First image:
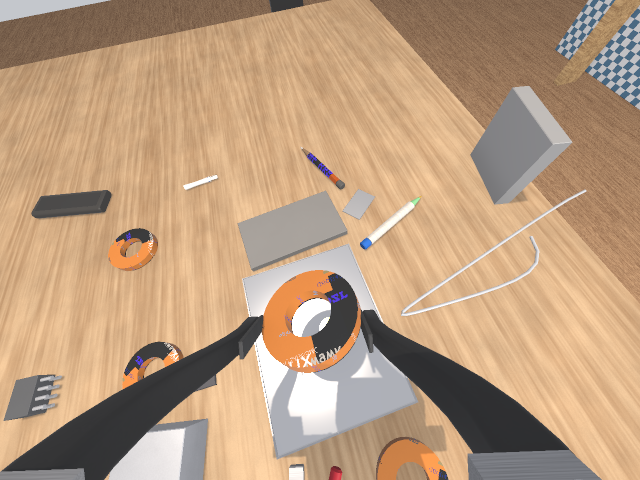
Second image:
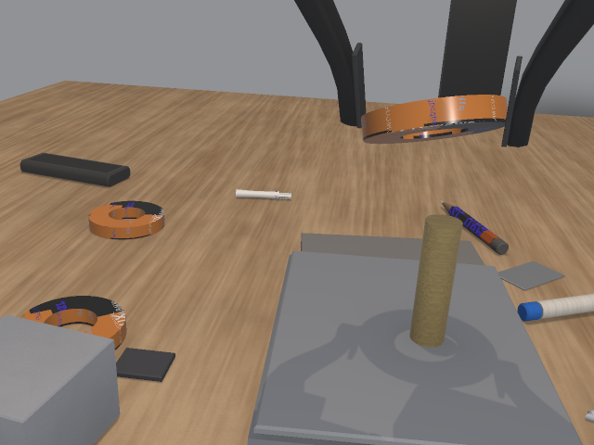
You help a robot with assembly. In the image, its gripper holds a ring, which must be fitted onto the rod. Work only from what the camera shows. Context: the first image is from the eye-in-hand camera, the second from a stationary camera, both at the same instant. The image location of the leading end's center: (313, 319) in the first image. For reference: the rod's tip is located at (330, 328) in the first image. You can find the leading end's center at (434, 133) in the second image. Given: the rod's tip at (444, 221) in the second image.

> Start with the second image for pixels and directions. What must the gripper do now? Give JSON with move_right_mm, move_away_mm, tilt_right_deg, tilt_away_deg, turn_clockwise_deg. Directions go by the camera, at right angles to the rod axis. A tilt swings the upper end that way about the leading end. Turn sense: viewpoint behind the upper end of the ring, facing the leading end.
{"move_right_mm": 8.5, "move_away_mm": -1.2, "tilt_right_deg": 13, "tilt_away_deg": -18, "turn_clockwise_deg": 0}
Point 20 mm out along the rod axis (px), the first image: (329, 323)
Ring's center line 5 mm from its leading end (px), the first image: (310, 315)
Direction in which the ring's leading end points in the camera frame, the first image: [0.33, 0.65, 0.68]
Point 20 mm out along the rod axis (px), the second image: (451, 174)
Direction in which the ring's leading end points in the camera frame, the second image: [0.10, 0.99, 0.02]
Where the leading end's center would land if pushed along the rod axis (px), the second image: (423, 217)
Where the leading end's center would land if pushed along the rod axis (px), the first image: (317, 328)
